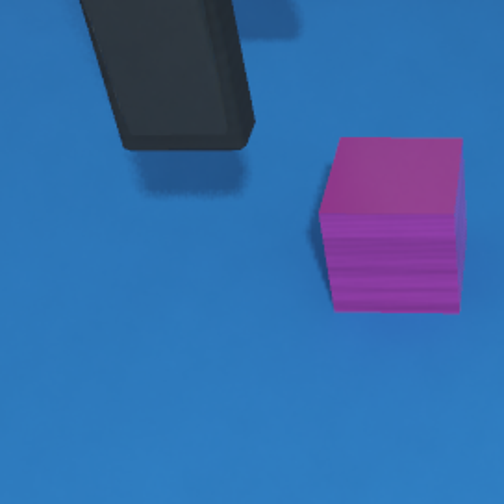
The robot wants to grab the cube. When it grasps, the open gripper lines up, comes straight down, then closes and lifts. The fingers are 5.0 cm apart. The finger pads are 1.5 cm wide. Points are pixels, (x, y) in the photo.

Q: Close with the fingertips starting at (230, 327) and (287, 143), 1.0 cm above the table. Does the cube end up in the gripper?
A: No.
